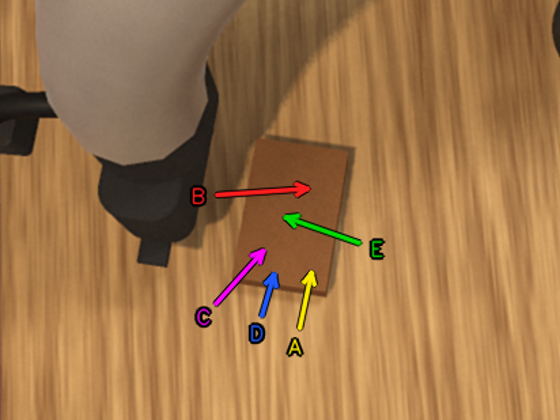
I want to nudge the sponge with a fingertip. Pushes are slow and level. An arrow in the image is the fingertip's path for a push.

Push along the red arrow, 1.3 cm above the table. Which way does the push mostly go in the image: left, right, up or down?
right

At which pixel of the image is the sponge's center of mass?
[291, 218]

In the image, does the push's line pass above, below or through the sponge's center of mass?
Above it

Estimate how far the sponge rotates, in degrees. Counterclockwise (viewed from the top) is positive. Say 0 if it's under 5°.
-32
